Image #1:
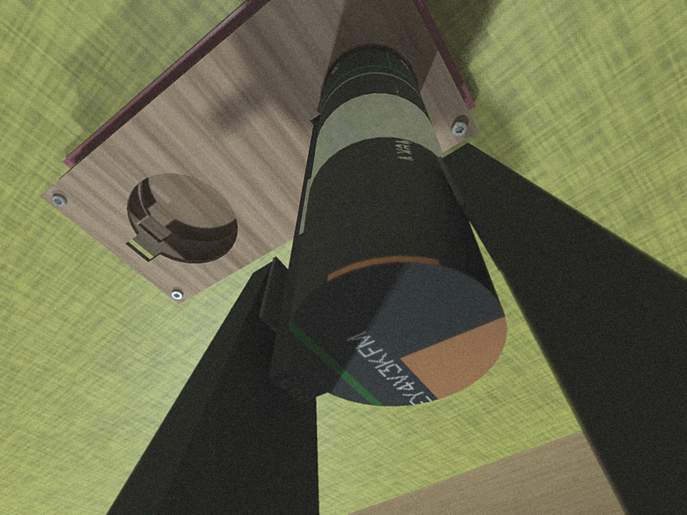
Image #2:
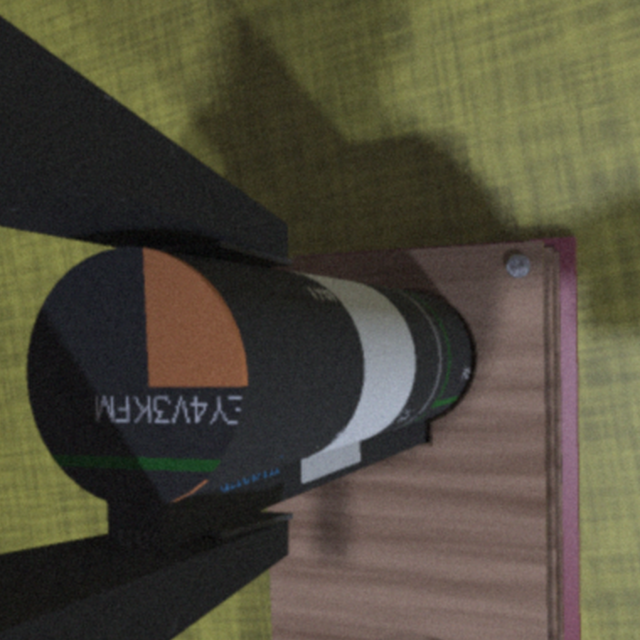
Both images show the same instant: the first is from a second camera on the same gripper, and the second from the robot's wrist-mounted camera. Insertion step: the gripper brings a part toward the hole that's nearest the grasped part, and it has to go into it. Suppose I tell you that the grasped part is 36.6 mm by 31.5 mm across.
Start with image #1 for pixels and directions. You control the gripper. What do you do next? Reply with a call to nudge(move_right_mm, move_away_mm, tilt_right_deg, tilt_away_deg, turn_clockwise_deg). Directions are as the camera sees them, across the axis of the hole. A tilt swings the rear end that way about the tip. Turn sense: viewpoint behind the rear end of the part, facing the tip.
nudge(-0.2, -0.1, 0, 0, 0)
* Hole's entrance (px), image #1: [369, 96]
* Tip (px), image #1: [370, 99]
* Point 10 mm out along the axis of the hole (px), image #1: [370, 107]
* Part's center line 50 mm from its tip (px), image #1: [377, 168]
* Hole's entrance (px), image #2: [410, 356]
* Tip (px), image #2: [407, 356]
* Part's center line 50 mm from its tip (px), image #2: [321, 363]
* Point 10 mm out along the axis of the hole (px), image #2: [397, 357]
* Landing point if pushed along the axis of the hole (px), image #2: [411, 356]
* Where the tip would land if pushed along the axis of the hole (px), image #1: [369, 97]
